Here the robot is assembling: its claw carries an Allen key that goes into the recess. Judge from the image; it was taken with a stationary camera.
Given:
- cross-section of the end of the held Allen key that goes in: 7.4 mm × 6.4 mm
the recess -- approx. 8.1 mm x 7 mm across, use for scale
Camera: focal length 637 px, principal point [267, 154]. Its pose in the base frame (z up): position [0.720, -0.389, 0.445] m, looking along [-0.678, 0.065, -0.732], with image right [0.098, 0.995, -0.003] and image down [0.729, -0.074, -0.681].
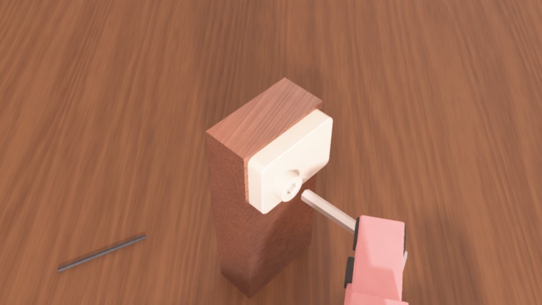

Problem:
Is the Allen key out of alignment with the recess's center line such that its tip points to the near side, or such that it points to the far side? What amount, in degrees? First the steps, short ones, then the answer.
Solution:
Tip at [304, 193]
50 mm back along its center line: [374, 240]
If it were straight, that would be at [372, 243]
The difference has a component of 0.1 px to the far side
At about 0.53 px/mm, that's 0.1 / 0.53 = 0.2 mm
Its back end leans asin(0.2 / 50) = 0° that way
Answer: 0 degrees
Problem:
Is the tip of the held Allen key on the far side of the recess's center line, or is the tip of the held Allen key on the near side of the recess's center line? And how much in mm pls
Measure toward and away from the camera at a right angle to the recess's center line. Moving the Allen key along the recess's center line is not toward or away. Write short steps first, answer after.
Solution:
Tip at [304, 193], recess at [292, 189]
Gap along the axis ≈ 3.1 mm
Pushed straight in, it lands at [300, 191]
Its miss has a component of 7.3 px to the far side
Scale that way ≈ 0.72 px/mm
Offset = 7.3 / 0.72 = 10.1 mm
Answer: far side, 10.1 mm
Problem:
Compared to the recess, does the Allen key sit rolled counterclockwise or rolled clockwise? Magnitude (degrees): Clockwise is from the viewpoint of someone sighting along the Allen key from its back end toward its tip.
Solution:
Can't tell exactly from this view: probably between 18 degrees clockwise and 19 degrees counterclockwise. A closer look or another angle would help.
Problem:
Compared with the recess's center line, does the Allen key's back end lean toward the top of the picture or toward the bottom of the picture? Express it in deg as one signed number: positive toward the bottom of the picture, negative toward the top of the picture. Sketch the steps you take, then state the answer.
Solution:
Tip at [304, 193]
50 mm back along its center line: [374, 240]
If it were straight, that would be at [372, 243]
The difference has a component of 3.3 px toward the top of the picture
At about 1.83 px/mm, that's 3.3 / 1.83 = 1.8 mm
Its back end leans asin(1.8 / 50) = 2° that way, so its tip points toward the bottom of the picture
Answer: -2
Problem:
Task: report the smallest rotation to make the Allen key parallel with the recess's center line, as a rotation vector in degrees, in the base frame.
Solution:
[-1, 1, -2]
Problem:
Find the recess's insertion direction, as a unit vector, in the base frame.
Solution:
[-0.76, -0.64, 0.00]
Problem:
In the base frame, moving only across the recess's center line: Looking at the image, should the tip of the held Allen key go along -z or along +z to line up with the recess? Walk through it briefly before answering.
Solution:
Move toward the bottom of the picture ≈ 1.9 mm, along [0.54, -0.65, -0.54]
Move to the far side ≈ -10.1 mm, along [-0.35, 0.41, -0.84]
z: 1.9 × -0.54 + -10.1 × -0.84 = 7.5 mm
Answer: +z
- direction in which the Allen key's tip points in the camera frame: [-0.74, -0.48, 0.47]
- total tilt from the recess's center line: 2 degrees
